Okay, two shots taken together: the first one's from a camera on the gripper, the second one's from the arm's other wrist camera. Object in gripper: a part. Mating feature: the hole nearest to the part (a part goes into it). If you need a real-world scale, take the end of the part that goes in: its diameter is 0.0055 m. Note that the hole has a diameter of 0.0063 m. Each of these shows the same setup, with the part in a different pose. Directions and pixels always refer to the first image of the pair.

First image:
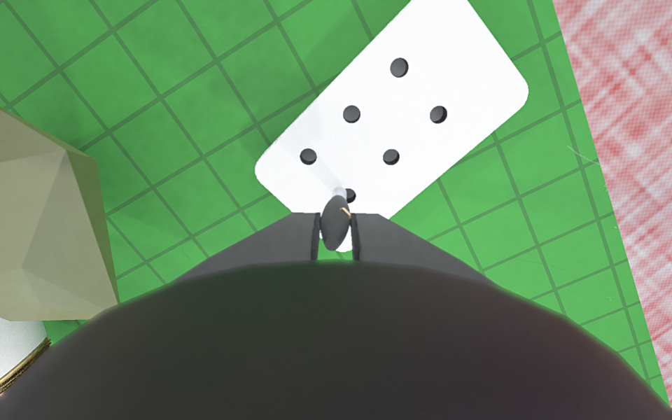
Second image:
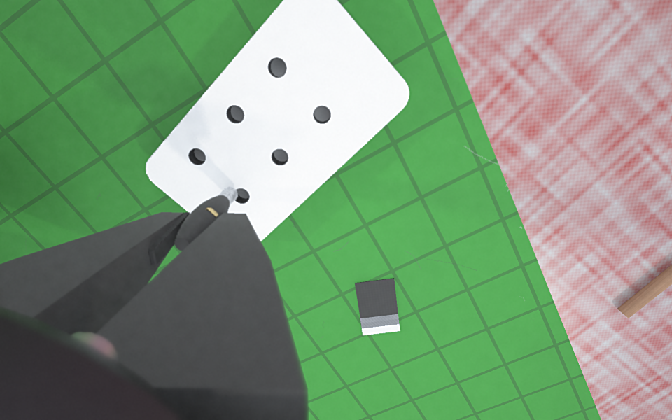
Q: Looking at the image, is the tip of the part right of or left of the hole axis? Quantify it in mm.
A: left, 3.1 mm

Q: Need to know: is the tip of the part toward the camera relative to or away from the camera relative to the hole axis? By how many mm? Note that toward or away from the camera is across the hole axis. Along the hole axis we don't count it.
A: toward, 2.0 mm

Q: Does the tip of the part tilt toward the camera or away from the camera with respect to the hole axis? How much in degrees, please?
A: 0°

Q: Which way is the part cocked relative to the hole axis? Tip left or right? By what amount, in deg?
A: right, 3°
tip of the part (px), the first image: (339, 193)
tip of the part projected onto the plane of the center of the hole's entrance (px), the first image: (339, 191)
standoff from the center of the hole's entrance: 2.4 mm

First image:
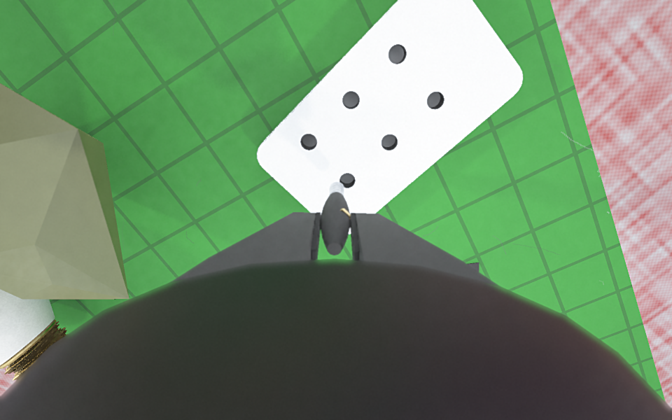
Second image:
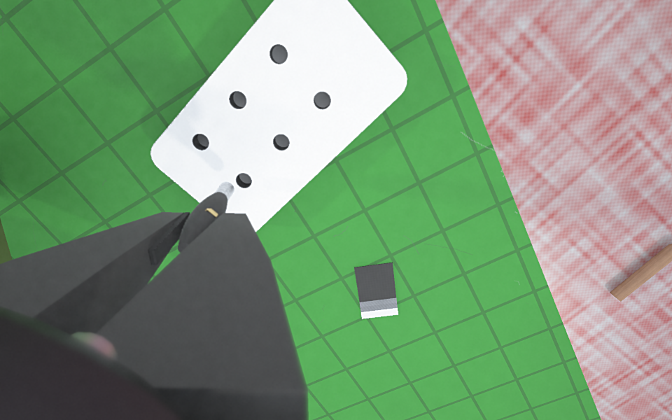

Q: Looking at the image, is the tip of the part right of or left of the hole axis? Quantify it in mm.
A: left, 4.1 mm

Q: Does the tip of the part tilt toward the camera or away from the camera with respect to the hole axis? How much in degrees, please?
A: toward, 4°

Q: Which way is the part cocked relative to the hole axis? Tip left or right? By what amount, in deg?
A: right, 1°
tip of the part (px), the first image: (336, 188)
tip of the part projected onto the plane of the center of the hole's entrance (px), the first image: (336, 180)
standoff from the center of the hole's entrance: 8.5 mm

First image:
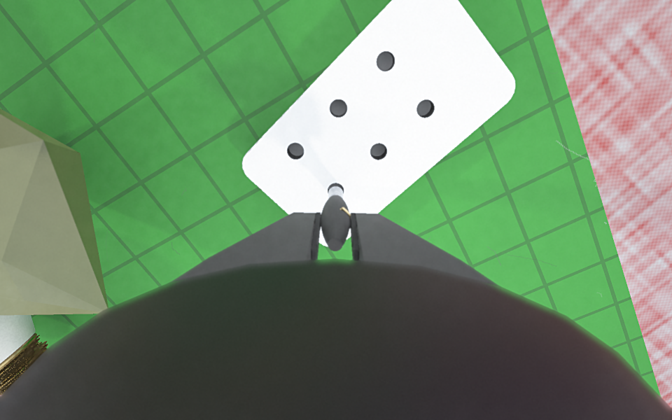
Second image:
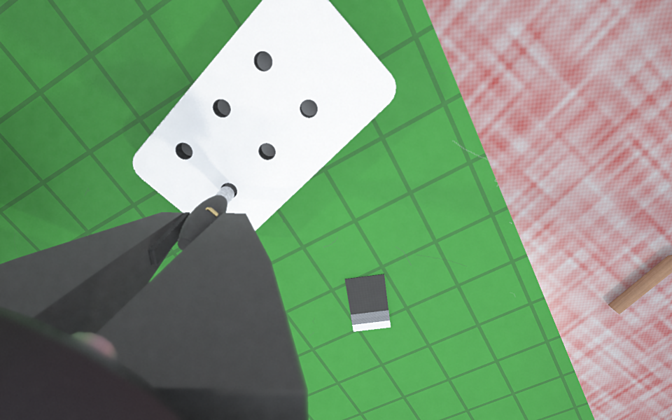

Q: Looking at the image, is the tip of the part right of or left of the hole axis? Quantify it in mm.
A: 0.0 mm

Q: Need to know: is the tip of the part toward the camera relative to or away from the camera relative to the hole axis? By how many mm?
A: 0.0 mm

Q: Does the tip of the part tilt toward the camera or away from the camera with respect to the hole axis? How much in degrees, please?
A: 0°

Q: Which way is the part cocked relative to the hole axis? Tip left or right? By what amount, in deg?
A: 0°
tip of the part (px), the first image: (335, 193)
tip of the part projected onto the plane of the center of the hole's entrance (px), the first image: (335, 190)
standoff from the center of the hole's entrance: 2.7 mm

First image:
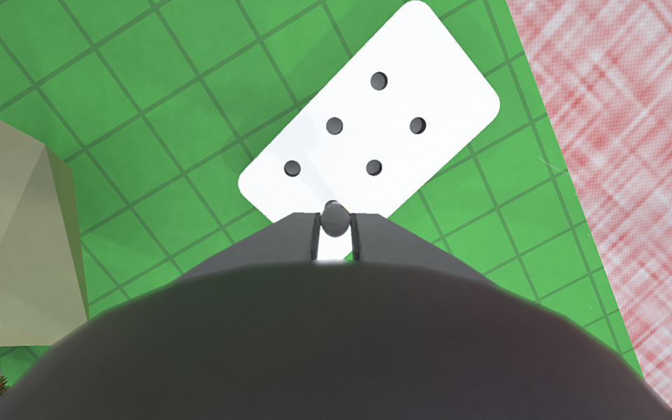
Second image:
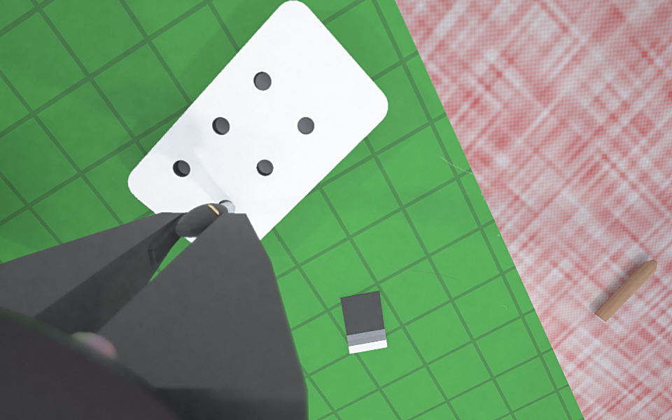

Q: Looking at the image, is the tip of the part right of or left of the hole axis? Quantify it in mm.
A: right, 1.2 mm

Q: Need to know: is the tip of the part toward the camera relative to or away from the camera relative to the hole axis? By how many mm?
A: away, 0.3 mm

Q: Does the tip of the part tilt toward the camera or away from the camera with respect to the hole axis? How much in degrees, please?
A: away, 9°

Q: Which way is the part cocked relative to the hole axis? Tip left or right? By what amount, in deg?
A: right, 2°
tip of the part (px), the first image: (336, 208)
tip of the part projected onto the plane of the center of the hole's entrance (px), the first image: (335, 207)
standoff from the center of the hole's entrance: 1.3 mm
